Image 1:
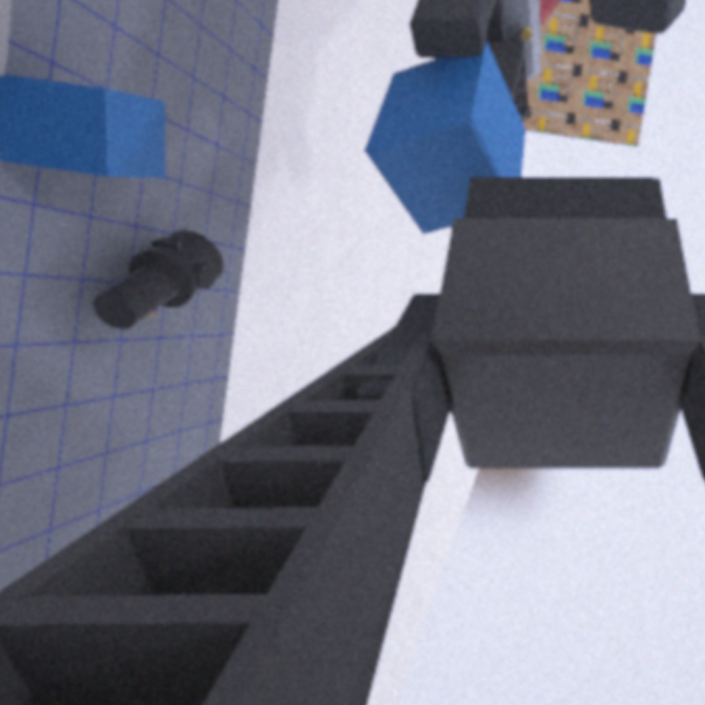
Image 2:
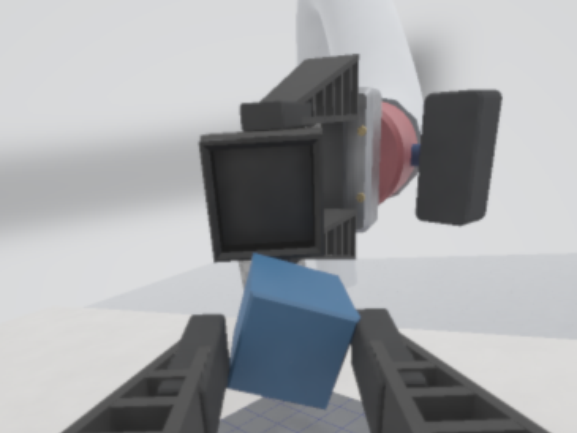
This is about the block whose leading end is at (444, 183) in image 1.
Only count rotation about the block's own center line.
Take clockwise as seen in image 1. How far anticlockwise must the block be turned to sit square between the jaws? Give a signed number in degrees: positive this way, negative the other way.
-17.7

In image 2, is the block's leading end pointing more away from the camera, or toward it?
away
